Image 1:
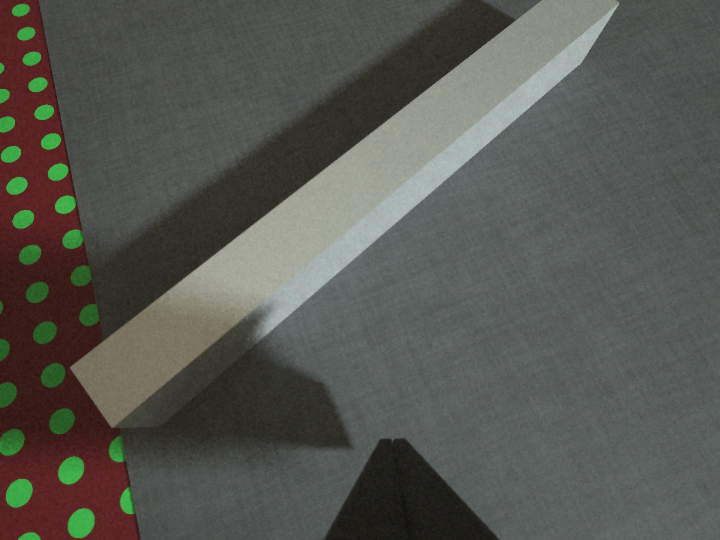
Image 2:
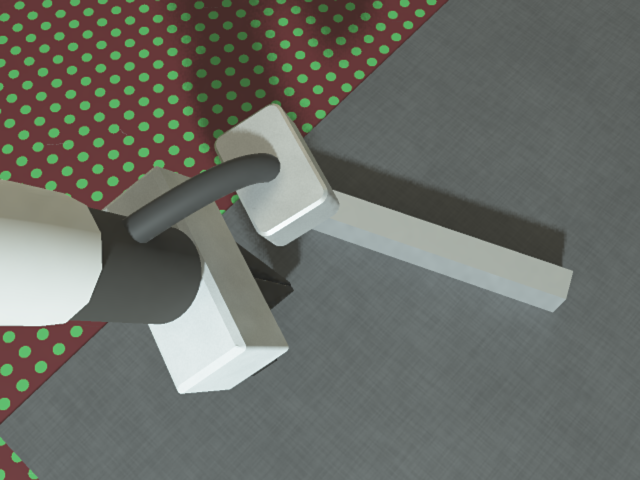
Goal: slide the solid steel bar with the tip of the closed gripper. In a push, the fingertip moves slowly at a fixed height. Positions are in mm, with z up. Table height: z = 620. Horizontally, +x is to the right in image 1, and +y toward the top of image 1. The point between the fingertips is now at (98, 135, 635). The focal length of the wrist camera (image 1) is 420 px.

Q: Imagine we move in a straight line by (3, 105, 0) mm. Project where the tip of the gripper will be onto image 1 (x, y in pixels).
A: (391, 138)

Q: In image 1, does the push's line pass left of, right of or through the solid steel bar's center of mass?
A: Through it

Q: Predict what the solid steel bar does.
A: It slides along with almost no turn.
